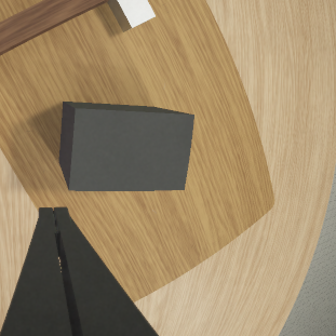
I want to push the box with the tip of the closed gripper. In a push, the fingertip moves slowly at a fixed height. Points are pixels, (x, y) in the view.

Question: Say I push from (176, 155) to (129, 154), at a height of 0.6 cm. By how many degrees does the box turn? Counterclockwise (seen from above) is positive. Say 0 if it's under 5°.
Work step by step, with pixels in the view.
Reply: In the view, it goes mostly left.
The center of mass is at (119, 142). Projected to the push's height, it's at (109, 135).
The push's line passes below the center of mass.
Pushing left, below the center of mass, turns it clockwise.
Answer: -11
